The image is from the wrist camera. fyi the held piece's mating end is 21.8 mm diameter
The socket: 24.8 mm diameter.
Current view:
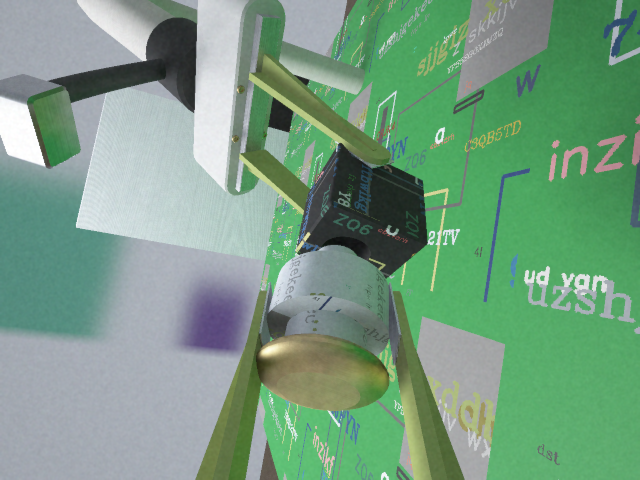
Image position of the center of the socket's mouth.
(345, 252)
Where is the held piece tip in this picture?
(336, 260)
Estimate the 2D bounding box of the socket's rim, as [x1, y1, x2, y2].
[320, 236, 370, 267]
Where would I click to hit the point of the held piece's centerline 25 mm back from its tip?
(330, 305)
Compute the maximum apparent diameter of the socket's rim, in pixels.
50
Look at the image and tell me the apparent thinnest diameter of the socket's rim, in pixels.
31
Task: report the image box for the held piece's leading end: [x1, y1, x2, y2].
[314, 245, 358, 275]
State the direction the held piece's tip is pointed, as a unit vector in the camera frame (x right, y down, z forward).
[0.14, -0.69, 0.71]
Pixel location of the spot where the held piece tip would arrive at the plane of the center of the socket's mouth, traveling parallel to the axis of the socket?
(339, 241)
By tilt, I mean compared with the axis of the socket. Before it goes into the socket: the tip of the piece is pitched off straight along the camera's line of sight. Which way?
Away from the lens
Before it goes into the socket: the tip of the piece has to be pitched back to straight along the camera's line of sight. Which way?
Toward the lens
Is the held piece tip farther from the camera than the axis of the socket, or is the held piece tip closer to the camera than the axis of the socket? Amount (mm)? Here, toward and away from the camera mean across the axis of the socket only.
8.0 mm closer
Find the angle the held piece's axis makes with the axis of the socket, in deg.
6
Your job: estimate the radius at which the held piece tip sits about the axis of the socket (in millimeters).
8.8
